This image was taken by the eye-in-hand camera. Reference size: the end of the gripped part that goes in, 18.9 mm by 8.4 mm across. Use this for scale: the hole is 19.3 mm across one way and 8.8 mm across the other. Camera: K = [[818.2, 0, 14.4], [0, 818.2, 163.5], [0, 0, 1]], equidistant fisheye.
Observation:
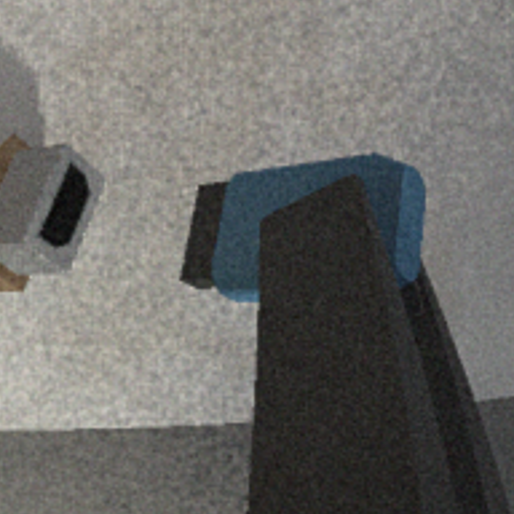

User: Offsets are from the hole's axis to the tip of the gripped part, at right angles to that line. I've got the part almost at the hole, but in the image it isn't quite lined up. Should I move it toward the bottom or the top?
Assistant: top
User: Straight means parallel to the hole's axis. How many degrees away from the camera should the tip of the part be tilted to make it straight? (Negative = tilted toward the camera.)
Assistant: -2.2°
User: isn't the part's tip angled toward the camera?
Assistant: no
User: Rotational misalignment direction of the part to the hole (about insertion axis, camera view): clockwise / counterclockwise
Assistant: counterclockwise
